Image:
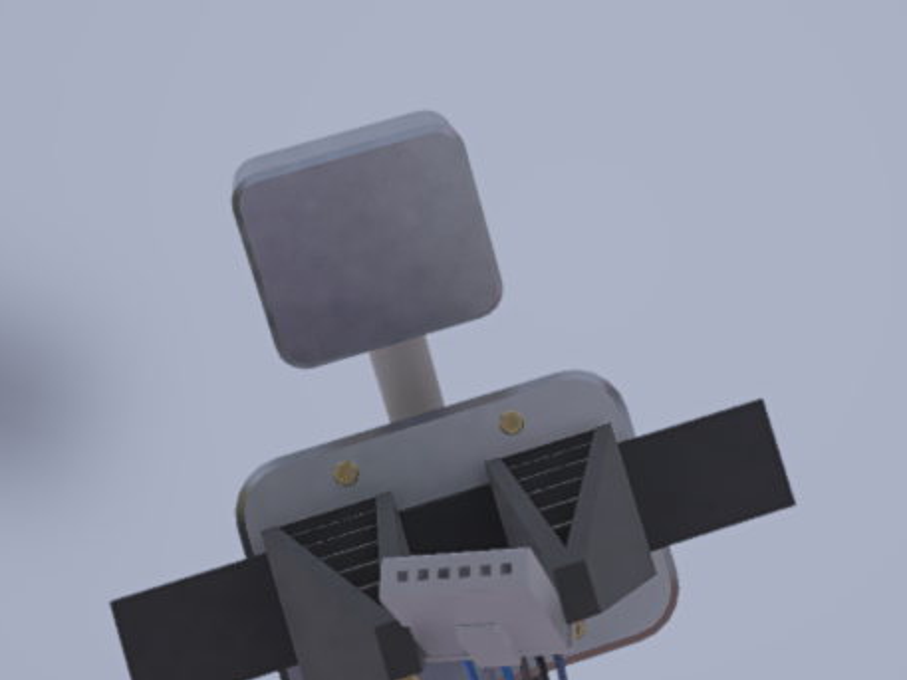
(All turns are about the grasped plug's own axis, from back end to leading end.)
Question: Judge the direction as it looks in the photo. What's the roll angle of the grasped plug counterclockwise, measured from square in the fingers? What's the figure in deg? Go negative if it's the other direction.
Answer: -18
